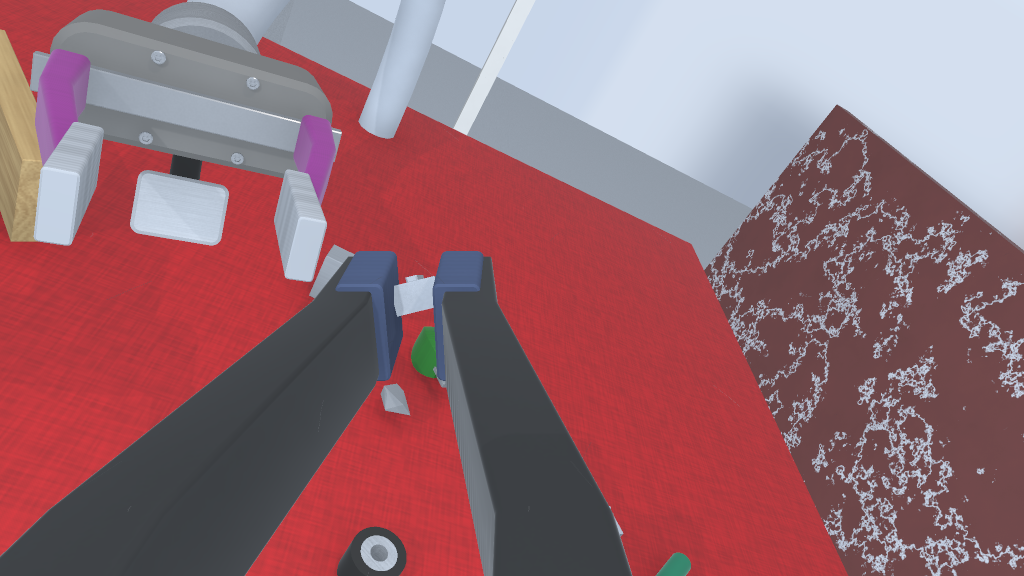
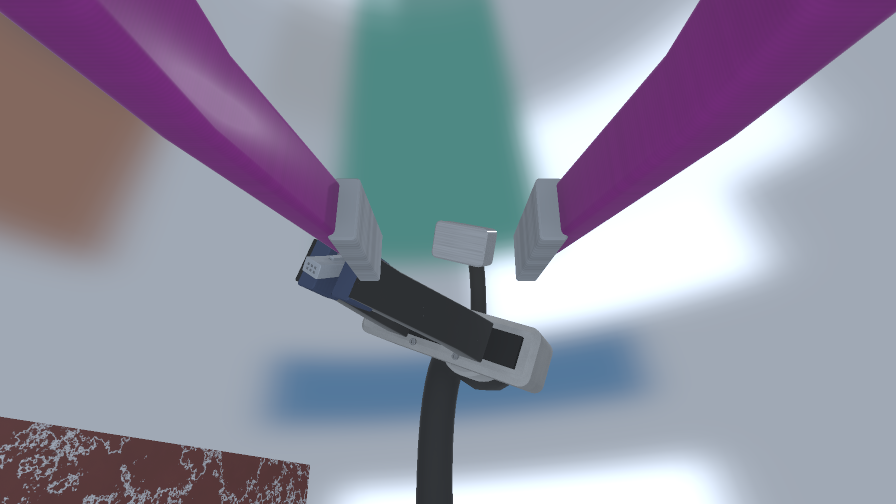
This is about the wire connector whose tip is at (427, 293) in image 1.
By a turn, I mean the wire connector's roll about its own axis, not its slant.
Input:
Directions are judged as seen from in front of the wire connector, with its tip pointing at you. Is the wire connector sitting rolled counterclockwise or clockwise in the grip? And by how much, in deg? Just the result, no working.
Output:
clockwise, 14°
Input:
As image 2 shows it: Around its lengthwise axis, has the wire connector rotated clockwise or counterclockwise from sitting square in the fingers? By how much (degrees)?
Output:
clockwise, 14°
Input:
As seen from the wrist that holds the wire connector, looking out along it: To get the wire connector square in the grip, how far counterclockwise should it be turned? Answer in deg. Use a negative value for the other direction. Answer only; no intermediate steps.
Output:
-14
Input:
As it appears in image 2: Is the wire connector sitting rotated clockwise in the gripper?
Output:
yes
